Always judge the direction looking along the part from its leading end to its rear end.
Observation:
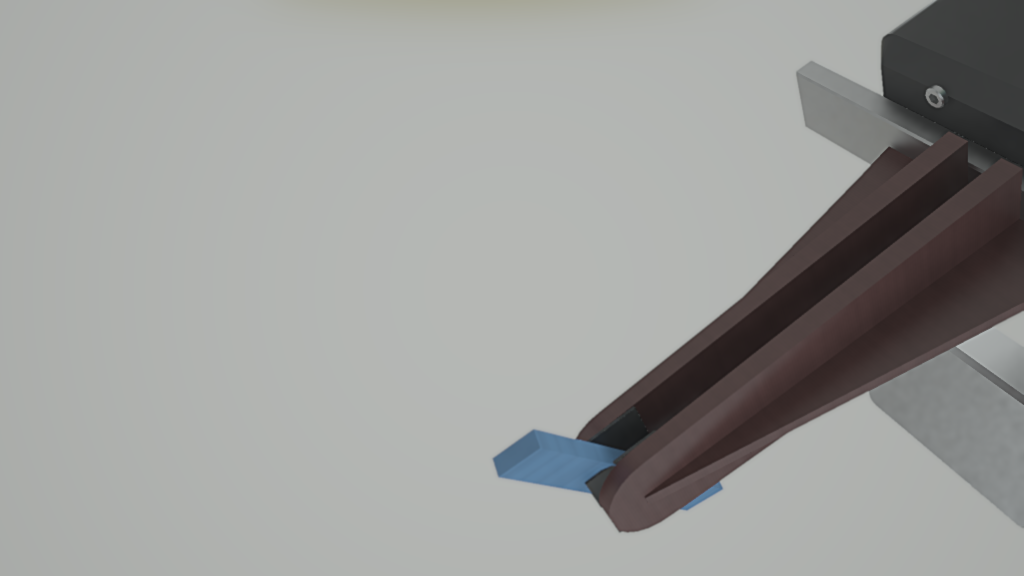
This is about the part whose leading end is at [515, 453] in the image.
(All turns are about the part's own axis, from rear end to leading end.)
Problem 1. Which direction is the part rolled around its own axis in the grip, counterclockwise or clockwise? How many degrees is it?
clockwise, 18 degrees
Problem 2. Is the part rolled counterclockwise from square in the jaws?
no
